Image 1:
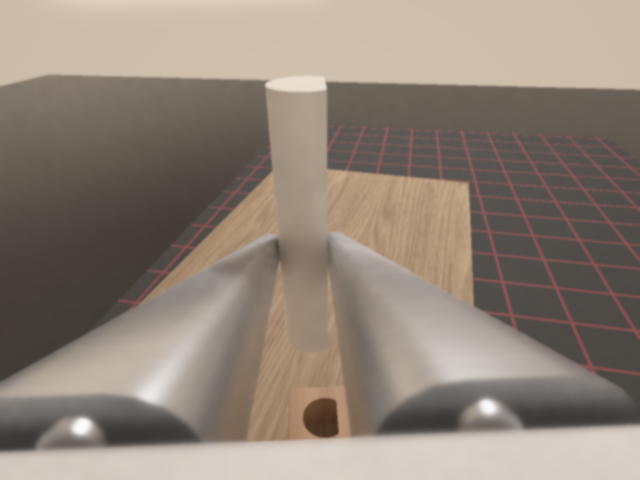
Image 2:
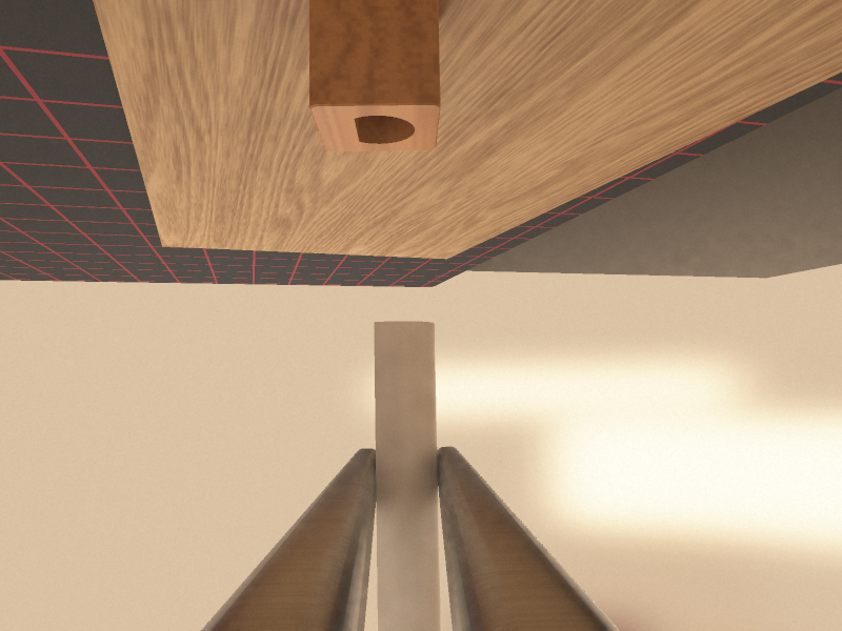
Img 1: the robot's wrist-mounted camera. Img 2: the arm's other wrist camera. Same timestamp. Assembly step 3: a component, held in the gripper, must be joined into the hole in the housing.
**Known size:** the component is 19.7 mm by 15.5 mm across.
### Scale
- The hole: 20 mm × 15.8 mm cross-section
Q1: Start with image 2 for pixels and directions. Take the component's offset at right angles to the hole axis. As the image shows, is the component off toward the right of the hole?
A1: Yes
